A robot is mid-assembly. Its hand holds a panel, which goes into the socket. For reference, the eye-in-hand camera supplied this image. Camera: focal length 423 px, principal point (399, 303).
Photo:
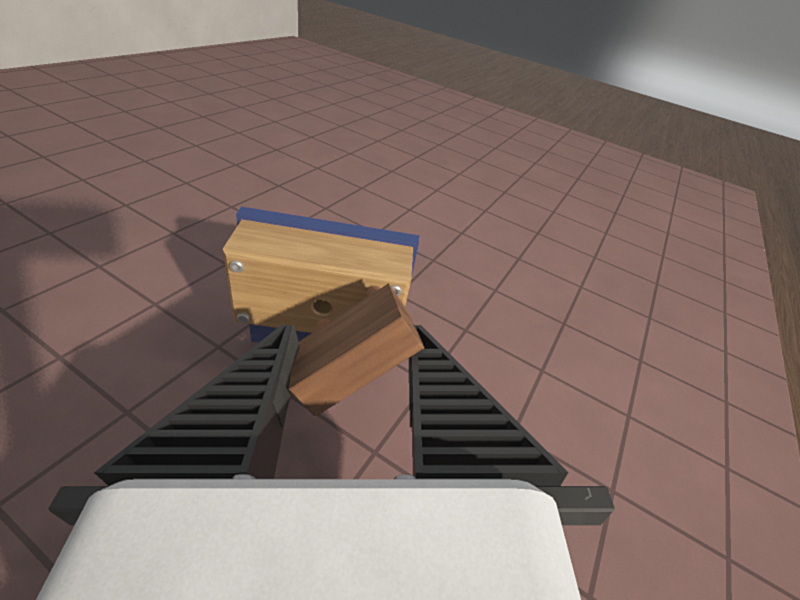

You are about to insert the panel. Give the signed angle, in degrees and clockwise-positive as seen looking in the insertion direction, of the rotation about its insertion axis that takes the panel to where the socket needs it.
+40°
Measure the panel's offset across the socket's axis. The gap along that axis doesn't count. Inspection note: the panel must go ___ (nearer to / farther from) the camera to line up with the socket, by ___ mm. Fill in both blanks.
Farther from, 7 mm
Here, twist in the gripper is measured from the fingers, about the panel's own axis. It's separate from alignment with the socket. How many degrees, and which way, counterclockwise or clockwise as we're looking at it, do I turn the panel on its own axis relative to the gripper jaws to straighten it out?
32 degrees clockwise
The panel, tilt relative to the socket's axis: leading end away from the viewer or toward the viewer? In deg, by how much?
Away, 21°
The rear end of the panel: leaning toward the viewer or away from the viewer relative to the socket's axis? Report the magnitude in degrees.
Toward, 21°
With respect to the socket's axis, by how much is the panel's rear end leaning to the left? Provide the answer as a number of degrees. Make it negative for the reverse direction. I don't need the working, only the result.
-7
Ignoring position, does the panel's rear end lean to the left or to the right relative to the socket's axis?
Right
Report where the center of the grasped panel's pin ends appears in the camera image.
(349, 309)
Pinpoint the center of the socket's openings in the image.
(350, 312)
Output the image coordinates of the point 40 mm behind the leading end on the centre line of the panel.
(356, 360)
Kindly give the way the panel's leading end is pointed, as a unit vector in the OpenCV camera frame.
[-0.16, -0.39, 0.91]
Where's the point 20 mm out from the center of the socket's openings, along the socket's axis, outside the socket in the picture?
(343, 348)
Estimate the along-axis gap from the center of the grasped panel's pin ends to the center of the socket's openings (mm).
5 mm
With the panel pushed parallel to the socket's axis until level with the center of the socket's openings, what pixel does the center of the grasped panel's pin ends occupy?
(351, 300)
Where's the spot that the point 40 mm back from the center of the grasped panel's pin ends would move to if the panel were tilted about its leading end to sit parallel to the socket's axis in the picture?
(332, 392)
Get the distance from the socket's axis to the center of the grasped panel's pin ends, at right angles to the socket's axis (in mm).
7 mm
